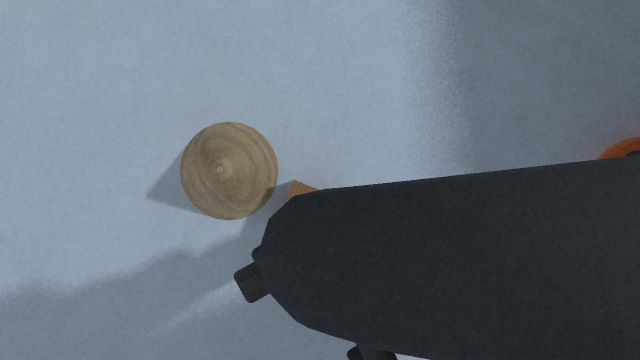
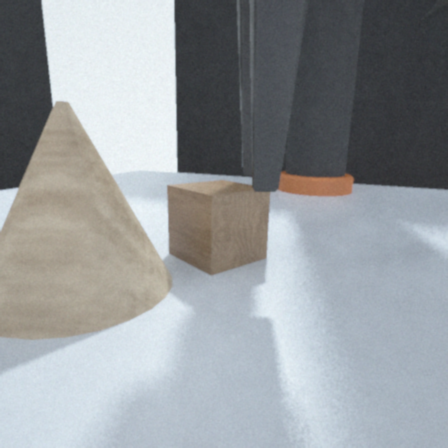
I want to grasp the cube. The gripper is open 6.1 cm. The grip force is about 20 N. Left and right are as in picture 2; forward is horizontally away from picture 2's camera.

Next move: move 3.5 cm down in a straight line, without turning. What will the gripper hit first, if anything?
Nothing
